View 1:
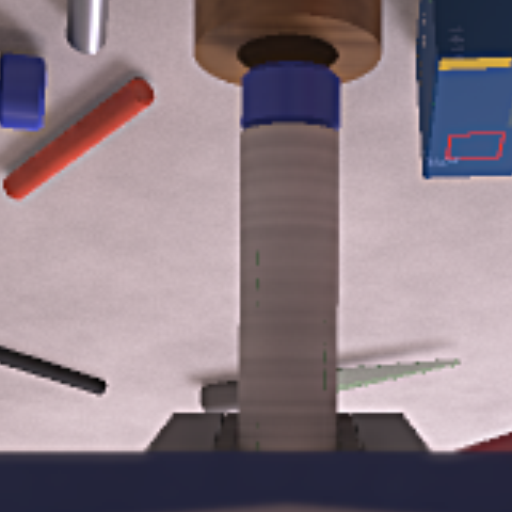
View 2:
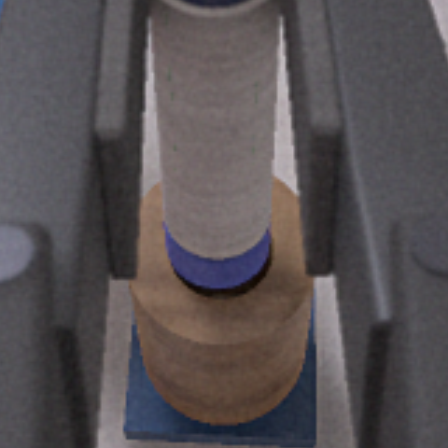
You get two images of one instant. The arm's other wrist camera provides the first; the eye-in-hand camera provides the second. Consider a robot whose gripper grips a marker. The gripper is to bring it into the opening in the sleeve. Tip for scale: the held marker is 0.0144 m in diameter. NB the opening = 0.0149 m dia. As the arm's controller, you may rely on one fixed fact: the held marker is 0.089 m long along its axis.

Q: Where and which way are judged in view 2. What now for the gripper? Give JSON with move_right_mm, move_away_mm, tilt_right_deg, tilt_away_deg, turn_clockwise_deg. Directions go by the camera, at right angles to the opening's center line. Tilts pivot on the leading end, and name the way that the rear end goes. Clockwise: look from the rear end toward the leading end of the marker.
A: {"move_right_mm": 0.5, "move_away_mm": 0.7, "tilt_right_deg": -1, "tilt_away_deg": -7, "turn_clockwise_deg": 0}
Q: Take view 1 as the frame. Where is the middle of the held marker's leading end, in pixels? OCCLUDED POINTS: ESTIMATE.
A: x=290, y=73
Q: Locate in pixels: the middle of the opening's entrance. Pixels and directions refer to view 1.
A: x=287, y=55
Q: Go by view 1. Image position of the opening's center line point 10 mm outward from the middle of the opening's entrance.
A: x=287, y=122
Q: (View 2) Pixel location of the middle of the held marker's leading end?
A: x=217, y=244
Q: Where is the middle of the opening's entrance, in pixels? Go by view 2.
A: x=220, y=248
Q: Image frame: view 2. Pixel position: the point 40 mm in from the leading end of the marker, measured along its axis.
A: x=215, y=64
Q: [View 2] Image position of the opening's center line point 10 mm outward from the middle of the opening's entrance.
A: x=220, y=218
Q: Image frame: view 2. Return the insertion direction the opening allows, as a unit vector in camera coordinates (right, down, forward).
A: [0.03, 0.60, 0.80]
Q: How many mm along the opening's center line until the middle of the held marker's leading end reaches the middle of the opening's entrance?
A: 3.0 mm
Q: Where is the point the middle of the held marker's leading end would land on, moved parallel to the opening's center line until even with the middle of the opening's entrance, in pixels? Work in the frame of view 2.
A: x=217, y=253
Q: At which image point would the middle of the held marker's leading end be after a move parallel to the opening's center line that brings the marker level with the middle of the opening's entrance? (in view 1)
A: x=290, y=53
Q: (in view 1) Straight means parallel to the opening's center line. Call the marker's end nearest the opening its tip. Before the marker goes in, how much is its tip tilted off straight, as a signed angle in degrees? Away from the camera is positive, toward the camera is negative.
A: -7°
